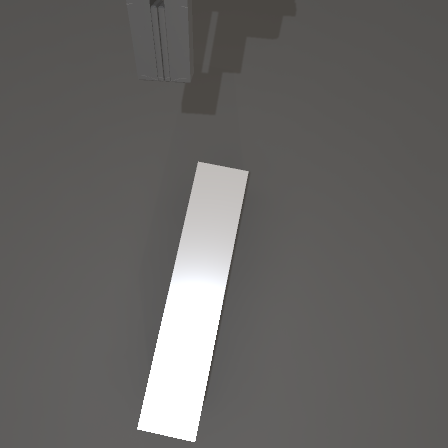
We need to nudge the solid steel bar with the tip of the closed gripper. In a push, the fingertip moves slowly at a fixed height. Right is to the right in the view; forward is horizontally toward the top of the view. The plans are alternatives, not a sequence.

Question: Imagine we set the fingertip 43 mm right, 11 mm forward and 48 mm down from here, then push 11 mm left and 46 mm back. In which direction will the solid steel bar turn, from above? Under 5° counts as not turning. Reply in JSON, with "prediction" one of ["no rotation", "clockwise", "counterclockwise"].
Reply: {"prediction": "no rotation"}

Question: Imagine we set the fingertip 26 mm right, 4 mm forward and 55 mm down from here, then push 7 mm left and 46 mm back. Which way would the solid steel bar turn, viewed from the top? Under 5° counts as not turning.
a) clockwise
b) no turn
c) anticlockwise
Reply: b

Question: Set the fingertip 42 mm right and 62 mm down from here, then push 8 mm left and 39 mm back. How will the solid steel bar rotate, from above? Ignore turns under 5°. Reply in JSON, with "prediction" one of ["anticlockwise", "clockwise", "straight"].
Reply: {"prediction": "straight"}
